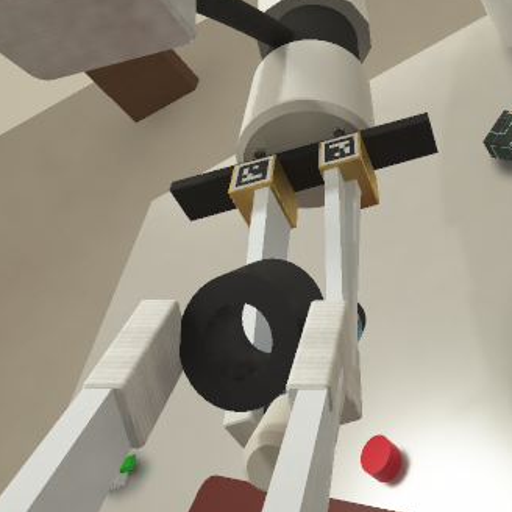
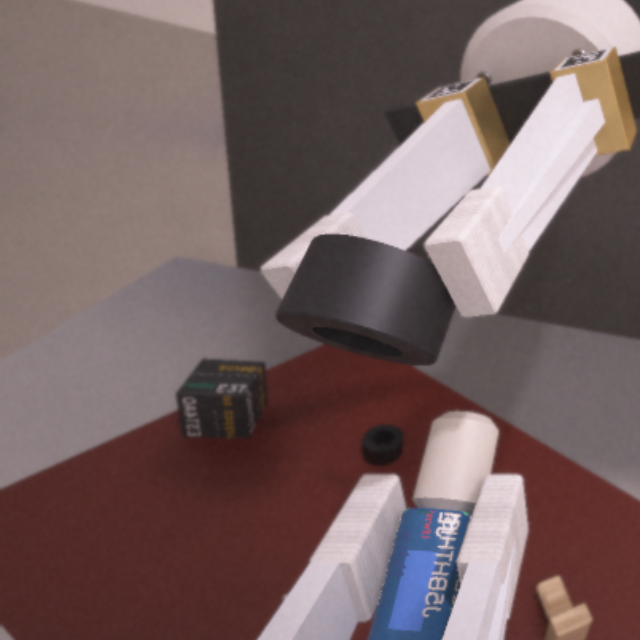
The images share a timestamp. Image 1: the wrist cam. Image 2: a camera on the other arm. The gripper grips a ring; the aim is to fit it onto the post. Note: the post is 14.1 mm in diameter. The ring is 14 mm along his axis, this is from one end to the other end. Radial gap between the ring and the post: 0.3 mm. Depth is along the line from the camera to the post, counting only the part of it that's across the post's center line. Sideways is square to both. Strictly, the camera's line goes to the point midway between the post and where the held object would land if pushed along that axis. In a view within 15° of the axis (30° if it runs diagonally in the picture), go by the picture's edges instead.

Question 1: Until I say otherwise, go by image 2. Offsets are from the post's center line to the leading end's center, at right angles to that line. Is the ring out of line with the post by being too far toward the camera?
Yes
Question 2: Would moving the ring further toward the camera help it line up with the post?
No
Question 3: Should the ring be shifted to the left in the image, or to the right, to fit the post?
It should be shifted to the right.
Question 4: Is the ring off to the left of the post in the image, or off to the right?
It's off to the left.
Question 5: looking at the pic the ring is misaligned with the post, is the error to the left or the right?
to the left
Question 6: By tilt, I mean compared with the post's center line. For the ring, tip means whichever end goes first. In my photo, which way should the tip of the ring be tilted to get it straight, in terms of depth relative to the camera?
Toward the camera
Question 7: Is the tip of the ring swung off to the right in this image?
No.
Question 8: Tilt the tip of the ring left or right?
Right
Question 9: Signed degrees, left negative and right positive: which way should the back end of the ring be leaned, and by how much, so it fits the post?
-4°
